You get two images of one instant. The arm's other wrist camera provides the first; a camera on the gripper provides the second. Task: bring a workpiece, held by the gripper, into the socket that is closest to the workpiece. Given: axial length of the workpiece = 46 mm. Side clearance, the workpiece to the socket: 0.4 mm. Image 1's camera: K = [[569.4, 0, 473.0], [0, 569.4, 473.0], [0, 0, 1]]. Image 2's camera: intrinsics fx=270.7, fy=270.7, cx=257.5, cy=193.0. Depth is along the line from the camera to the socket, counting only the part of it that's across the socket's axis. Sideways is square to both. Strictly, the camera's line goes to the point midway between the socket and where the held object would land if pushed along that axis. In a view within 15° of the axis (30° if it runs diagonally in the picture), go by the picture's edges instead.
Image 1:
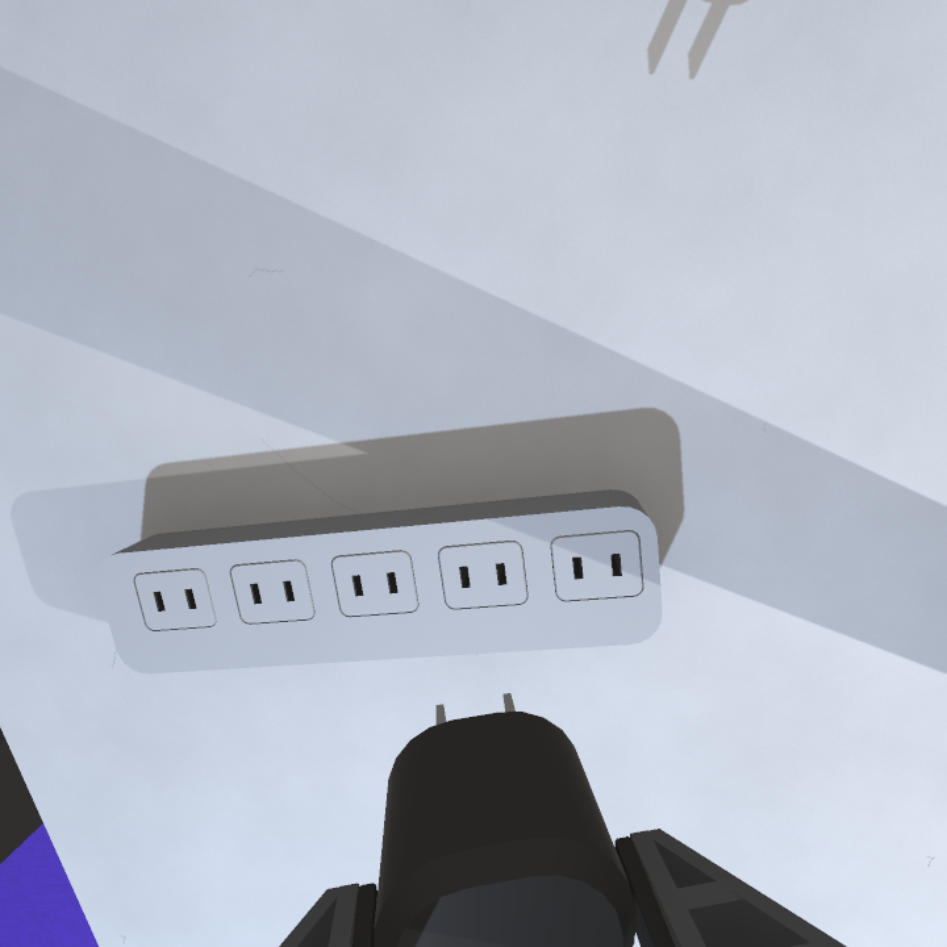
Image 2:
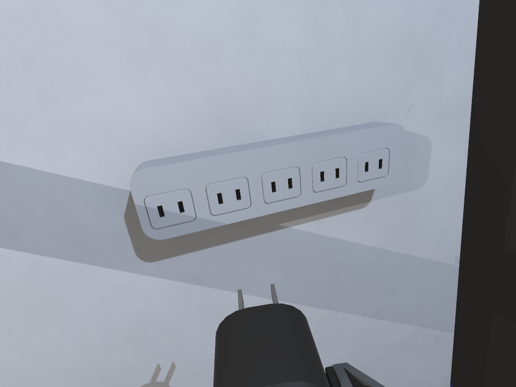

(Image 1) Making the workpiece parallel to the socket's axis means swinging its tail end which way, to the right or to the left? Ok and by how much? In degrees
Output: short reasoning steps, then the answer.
Tip at [475, 713]
30 mm back along its center line: [493, 841]
If it were straight, that would be at [451, 848]
The difference has a component of 39.7 px to the right
At about 7.34 px/mm, that's 39.7 / 7.34 = 5.4 mm
Its tail end leans asin(5.4 / 30) = 10° that way, so its tip points to the left
=> 10° left

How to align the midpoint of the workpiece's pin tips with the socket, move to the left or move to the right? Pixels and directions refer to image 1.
Left

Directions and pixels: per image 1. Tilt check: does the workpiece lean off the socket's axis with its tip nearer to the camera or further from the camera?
Further

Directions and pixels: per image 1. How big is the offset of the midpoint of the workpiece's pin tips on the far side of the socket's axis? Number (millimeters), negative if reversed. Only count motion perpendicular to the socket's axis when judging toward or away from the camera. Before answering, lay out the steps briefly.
Image 1: tip at [475, 713], socket at [482, 575]
Image 2: tip at [256, 292], socket at [229, 196]
Let g be the gap along the axis, d the offset away from image 1's camera, and s the offset to the right in image 1
s ≈ 5.2 mm
In image 1 it looks 25.1 mm out along the axis: 0.39 g + 0.92 d - 0.03 s = 25.1
In image 2 it looks 37.4 mm out along the axis: 0.38 g - 0.72 d - 0.59 s = 37.4
Solving: g = 87.9 mm, d = -9.8 mm
=> -9.8
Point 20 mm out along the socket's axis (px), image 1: [476, 600]
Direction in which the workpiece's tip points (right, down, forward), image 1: [-0.08, -0.17, 0.98]
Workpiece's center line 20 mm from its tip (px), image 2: [262, 335]
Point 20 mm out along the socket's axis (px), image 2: [235, 207]
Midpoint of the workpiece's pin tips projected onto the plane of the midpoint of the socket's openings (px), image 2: [219, 209]
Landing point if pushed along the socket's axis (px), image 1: [503, 551]

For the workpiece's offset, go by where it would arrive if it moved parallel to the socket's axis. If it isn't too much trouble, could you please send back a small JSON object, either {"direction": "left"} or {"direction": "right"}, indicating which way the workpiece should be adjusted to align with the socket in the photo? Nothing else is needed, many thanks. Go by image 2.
{"direction": "right"}

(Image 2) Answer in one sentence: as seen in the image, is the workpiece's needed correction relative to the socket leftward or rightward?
Its needed correction is rightward.
